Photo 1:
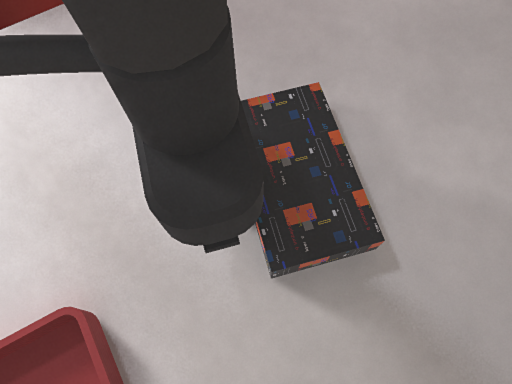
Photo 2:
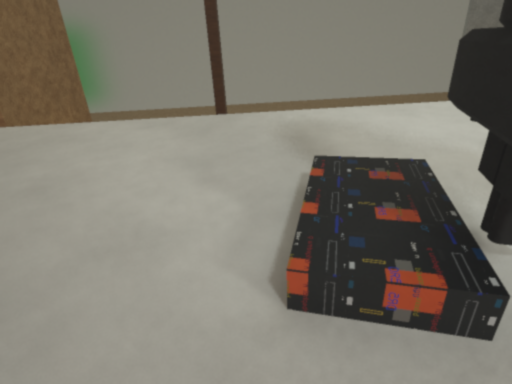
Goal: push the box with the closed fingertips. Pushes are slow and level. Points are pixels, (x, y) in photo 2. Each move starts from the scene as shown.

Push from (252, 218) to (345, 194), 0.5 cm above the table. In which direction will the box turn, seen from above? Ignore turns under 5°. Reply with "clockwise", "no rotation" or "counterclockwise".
clockwise

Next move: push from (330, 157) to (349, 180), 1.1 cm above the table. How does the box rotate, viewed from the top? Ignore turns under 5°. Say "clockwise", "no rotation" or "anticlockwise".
no rotation

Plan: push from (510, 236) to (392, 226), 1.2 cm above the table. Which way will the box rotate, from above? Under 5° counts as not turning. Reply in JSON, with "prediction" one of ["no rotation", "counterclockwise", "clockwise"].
{"prediction": "clockwise"}

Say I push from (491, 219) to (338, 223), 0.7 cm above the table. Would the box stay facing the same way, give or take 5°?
Yes

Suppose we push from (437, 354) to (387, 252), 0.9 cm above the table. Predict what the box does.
It slides along with almost no turn.

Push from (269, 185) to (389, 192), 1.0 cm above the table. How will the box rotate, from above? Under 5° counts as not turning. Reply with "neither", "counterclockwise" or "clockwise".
clockwise
